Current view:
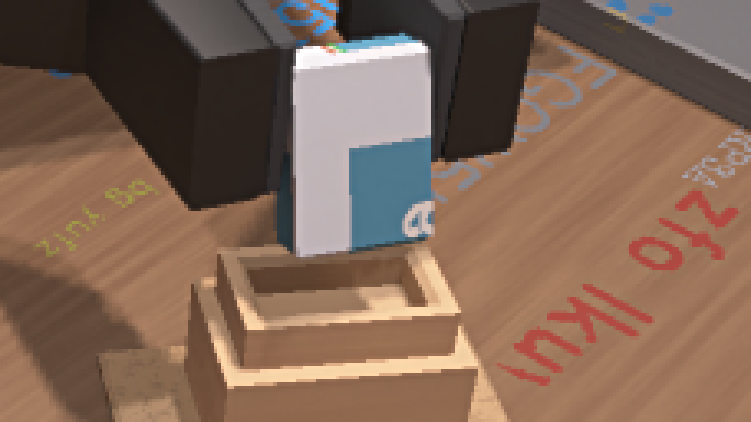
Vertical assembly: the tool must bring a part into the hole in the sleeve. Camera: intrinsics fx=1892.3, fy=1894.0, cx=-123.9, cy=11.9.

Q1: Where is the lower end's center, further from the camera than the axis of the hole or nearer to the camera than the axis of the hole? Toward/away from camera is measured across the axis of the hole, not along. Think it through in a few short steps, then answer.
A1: Lower end at (354, 246), hole at (337, 280)
Gap along the axis ≈ 8.6 mm
Pushed straight in, it lands at (344, 311)
Its miss has a component of 28.5 px nearer to the camera
Scale that way ≈ 6.44 px/mm
Offset = 28.5 / 6.44 = 4.4 mm
=> Nearer

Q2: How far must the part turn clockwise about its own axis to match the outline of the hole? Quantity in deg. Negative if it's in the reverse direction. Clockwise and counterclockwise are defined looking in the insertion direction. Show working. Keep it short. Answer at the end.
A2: Across its lower end, its midline runs from (294, 256) to (412, 236)
Matched to the hole, that would run from (290, 252) to (417, 240)
So it's rolled about 10° anticlockwise
=> 10

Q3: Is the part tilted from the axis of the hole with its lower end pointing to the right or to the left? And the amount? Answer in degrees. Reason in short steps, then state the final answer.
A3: Lower end at (354, 246)
20 mm back along its center line: (351, 52)
If it were straight, that would be at (378, 82)
The difference has a component of 31.9 px to the left
At about 10.86 px/mm, that's 31.9 / 10.86 = 2.9 mm
Its rear end leans asin(2.9 / 20) = 8° that way, so its lower end points to the right
=> Right, 8°

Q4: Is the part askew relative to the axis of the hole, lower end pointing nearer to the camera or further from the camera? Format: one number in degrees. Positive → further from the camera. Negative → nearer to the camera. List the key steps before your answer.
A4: If it were straight, the part would be seen about 50° from end-on
It's seen about 69° from end-on
Its rear end leans 69 - 50 = 19° further from the camera, so its lower end points nearer to the camera
=> -19

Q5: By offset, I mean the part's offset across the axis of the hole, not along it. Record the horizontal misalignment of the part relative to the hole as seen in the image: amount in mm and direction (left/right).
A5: 1.2 mm right

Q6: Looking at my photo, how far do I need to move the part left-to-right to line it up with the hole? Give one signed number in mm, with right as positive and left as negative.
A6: -1.2 mm
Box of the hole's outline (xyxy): [246, 250, 430, 312]
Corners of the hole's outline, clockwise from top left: (246, 262), (407, 250), (430, 299), (264, 312)
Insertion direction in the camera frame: [0.03, 0.83, 0.55]
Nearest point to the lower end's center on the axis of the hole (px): (346, 216)
